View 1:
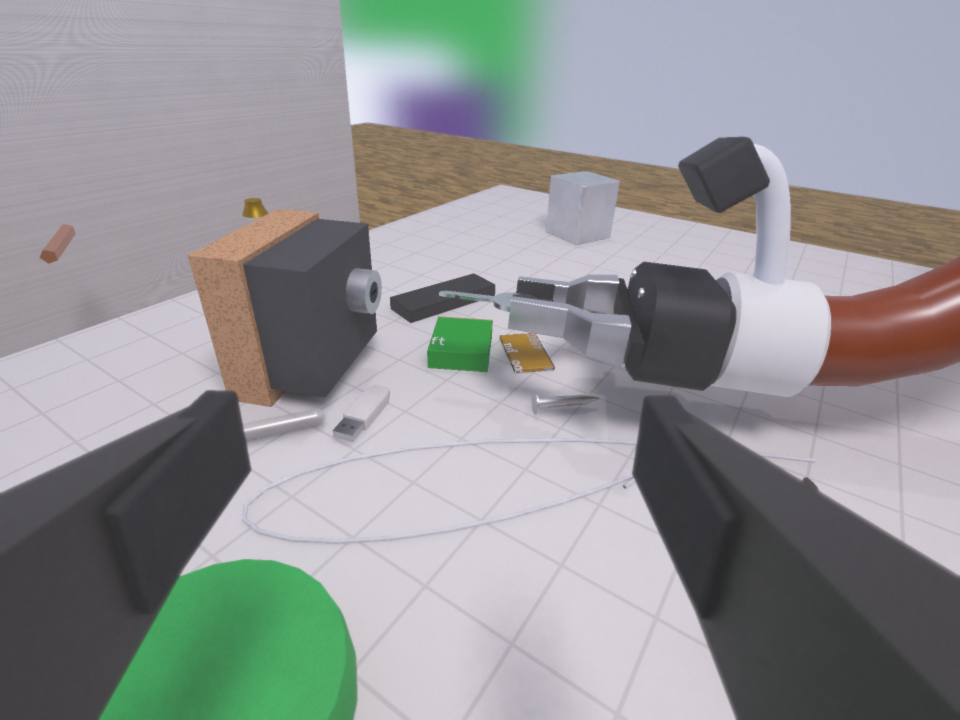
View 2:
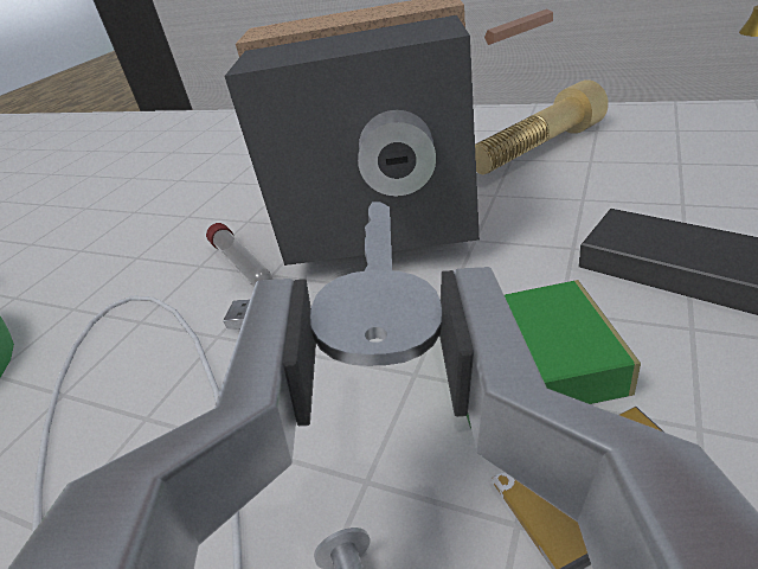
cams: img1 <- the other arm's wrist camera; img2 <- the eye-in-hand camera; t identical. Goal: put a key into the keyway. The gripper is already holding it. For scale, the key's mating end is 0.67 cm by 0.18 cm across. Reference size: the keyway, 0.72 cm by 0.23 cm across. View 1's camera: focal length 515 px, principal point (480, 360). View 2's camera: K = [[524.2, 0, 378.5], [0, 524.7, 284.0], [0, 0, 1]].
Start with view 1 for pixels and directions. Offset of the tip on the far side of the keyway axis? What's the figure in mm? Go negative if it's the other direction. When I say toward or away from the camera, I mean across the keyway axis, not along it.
-8.2
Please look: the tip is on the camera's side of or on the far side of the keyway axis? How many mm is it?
Camera's side, 8.2 mm
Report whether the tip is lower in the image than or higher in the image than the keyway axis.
Higher
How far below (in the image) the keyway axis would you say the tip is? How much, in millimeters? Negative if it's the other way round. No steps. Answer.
-3.8
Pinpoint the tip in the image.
(439, 293)
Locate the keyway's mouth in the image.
(373, 292)
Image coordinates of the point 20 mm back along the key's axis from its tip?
(474, 297)
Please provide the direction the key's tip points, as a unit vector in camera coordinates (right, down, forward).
[-0.98, -0.13, 0.15]
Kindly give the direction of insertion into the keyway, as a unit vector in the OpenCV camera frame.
[-0.98, -0.13, 0.15]
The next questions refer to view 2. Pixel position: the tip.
(376, 205)
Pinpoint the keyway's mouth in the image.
(396, 160)
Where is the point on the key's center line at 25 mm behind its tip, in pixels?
(376, 260)
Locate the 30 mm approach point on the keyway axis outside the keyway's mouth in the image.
(400, 204)
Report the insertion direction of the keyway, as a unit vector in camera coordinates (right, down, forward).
[0.00, -0.60, 0.80]
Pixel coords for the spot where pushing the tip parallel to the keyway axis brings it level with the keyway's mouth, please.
(376, 142)
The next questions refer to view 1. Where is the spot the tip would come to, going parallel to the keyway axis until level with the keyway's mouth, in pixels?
(369, 285)
